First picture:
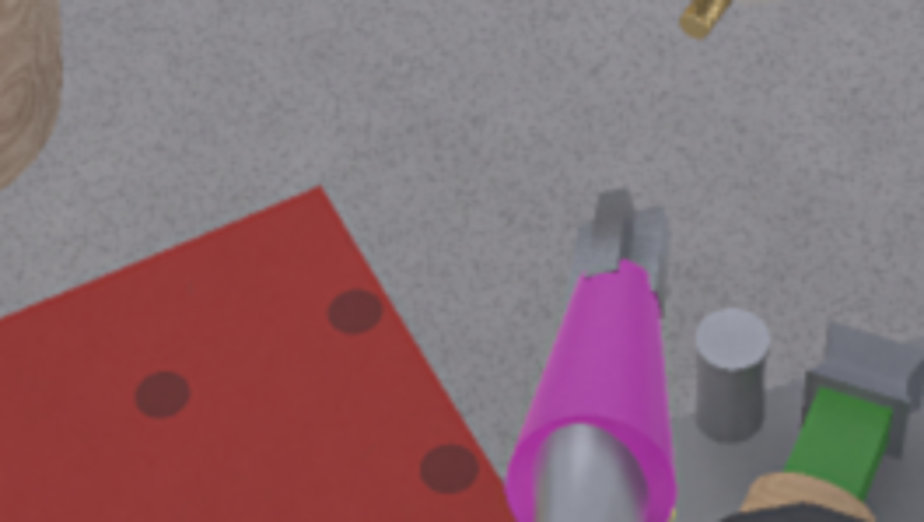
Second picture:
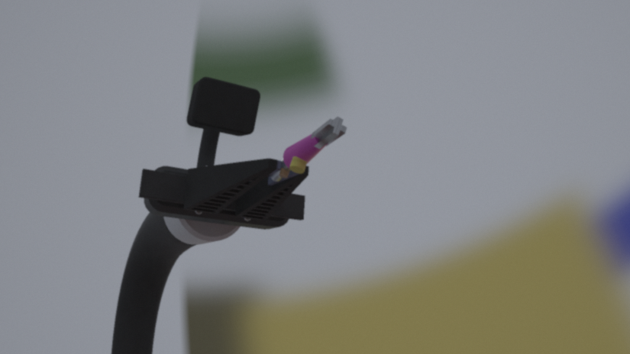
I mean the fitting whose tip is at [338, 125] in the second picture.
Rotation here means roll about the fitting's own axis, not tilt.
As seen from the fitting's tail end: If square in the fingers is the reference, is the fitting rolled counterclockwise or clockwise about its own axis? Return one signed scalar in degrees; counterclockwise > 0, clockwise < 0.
16
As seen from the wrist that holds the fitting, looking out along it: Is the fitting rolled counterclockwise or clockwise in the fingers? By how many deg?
16 deg counterclockwise
